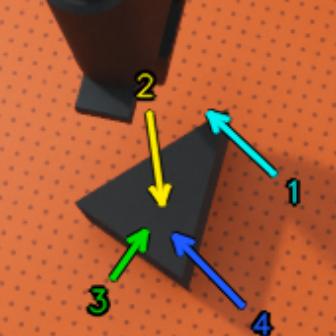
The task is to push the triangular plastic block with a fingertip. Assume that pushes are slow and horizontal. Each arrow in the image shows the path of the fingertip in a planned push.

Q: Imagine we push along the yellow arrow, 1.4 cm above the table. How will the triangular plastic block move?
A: It slides along with almost no turn.

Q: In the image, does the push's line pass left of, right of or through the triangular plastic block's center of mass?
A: Through it

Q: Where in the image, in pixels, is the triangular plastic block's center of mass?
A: (165, 205)

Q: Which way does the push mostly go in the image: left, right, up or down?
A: down

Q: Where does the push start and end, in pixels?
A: From (149, 113) to (162, 203)
